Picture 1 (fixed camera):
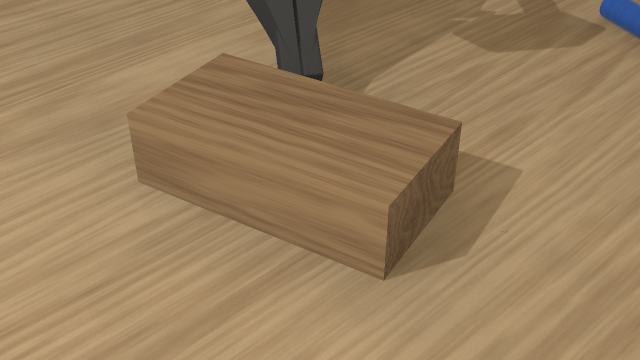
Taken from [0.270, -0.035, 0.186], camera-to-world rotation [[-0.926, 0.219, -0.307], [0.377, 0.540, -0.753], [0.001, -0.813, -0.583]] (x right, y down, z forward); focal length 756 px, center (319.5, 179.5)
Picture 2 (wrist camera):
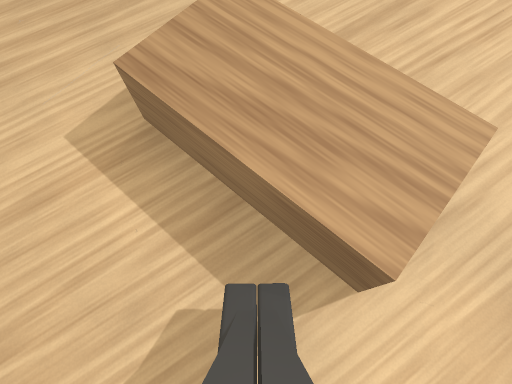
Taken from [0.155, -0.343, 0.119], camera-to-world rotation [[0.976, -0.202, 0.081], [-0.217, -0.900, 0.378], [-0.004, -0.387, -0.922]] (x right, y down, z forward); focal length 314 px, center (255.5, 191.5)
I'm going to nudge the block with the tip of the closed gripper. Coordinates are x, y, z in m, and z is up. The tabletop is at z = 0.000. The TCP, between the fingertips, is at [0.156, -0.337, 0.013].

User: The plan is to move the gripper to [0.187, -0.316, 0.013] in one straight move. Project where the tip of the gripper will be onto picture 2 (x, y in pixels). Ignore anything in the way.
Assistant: [329, 221]

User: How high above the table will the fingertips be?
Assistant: 0.013 m

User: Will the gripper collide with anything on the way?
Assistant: Yes

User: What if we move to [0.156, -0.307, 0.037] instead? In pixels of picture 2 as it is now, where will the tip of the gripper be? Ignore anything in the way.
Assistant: [234, 188]

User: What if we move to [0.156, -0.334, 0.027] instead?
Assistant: [255, 290]

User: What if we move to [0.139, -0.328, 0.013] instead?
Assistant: [199, 285]
